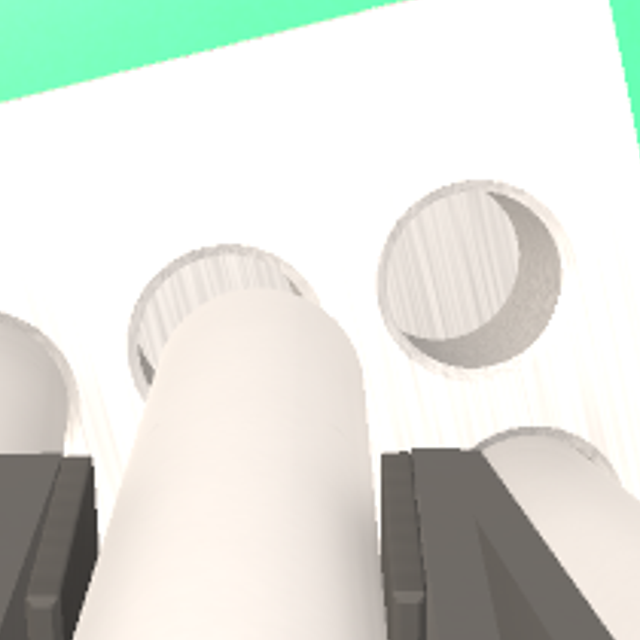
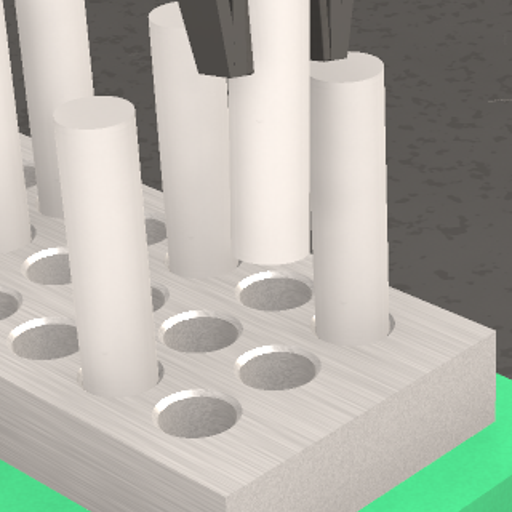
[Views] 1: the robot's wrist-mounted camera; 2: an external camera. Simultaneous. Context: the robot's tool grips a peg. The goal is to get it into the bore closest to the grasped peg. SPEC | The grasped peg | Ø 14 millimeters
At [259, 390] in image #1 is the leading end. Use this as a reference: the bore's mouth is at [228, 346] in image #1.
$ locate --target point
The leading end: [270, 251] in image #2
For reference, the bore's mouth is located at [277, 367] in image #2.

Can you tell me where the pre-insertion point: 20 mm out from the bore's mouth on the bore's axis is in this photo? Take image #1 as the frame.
[247, 388]
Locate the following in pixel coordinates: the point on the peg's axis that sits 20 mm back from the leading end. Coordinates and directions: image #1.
[249, 484]
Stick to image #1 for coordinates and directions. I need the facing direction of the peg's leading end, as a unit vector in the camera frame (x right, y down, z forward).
[0.02, -0.30, 0.95]
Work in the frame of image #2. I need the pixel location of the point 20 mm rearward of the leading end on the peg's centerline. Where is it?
[269, 142]
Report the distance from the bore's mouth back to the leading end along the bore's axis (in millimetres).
25
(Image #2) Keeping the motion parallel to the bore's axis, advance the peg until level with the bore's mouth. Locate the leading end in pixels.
[276, 369]
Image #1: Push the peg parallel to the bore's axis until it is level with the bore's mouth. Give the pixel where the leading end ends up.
[234, 338]
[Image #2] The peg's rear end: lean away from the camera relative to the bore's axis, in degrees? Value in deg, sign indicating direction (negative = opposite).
8
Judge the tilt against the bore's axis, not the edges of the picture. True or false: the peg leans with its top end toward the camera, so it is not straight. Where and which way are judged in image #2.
False
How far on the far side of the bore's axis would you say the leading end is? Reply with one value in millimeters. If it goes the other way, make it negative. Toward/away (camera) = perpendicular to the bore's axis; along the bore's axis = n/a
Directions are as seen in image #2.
-1
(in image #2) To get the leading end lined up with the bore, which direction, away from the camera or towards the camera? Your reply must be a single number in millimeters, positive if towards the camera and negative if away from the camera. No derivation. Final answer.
-1
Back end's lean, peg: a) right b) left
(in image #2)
a
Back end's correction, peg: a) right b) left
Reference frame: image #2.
b
